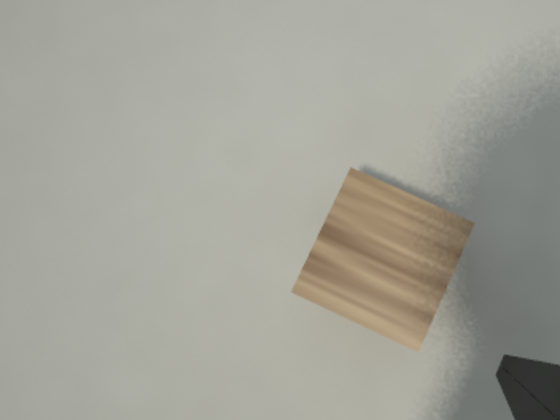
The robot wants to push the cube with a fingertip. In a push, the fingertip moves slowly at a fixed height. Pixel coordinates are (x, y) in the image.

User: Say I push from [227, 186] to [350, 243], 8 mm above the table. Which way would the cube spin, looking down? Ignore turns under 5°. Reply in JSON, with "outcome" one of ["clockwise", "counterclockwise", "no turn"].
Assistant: {"outcome": "no turn"}

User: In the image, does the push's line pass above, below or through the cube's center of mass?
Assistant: Through it

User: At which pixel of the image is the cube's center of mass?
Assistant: [386, 259]

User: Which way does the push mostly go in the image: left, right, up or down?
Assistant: right
